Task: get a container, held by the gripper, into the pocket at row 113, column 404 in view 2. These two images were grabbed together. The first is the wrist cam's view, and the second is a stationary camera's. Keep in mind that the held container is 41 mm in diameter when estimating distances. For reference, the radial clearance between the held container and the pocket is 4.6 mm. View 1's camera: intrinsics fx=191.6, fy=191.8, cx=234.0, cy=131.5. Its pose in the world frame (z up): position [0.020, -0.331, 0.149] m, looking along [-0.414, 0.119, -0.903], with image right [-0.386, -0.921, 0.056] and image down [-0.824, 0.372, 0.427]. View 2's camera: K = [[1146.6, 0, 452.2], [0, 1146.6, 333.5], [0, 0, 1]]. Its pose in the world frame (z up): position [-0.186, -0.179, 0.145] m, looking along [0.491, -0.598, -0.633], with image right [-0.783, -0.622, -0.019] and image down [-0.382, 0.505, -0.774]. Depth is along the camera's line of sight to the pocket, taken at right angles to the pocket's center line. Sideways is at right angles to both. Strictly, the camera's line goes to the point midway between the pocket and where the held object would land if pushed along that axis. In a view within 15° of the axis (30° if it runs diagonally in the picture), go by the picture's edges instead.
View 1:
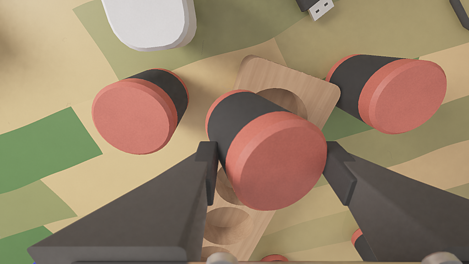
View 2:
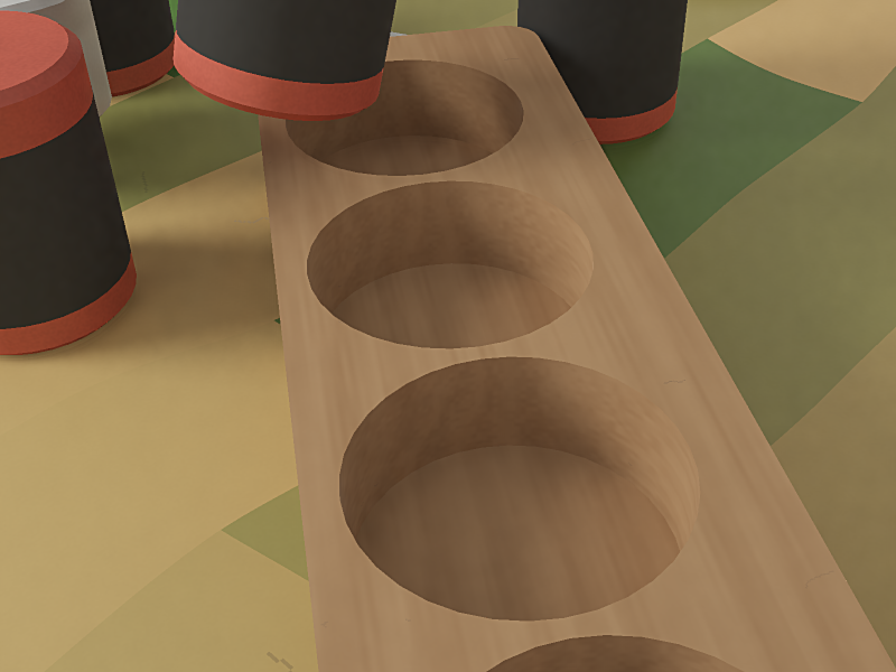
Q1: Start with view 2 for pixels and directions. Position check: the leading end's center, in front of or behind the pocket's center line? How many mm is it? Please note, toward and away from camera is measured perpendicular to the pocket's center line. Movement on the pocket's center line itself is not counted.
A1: In front, 3.2 mm
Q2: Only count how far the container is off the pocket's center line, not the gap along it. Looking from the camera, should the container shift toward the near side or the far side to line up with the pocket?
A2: Far side
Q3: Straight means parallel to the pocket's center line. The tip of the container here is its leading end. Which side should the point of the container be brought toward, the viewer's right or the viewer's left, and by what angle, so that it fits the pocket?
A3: The viewer's right, 14°
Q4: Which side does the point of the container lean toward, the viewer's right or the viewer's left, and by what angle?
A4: The viewer's left, 14°
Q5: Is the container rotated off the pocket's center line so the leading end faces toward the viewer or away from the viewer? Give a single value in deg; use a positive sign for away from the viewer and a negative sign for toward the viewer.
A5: -7
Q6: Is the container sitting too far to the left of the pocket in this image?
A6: Yes
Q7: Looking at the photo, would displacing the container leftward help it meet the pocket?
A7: No
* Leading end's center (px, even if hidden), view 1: (237, 121)
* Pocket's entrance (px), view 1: (271, 124)
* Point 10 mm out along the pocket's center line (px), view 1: (275, 130)
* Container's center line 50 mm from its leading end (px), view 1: (278, 164)
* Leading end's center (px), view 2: (276, 83)
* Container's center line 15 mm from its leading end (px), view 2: (286, 10)
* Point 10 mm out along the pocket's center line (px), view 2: (402, 69)
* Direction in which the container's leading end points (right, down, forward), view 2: [-0.21, 0.84, 0.50]
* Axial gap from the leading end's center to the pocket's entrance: 10.5 mm
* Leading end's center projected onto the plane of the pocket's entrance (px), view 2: (282, 129)
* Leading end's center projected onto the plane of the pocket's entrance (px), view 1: (236, 115)
